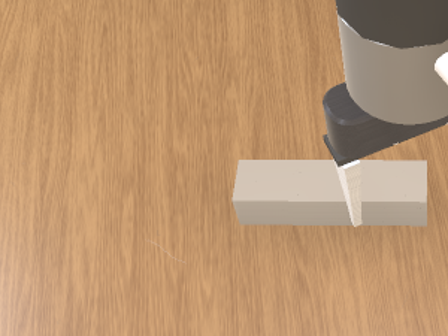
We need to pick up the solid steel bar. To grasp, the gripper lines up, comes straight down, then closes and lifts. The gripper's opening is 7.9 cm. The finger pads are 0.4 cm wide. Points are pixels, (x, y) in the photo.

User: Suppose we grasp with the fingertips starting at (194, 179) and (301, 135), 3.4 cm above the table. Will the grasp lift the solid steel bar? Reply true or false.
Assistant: false
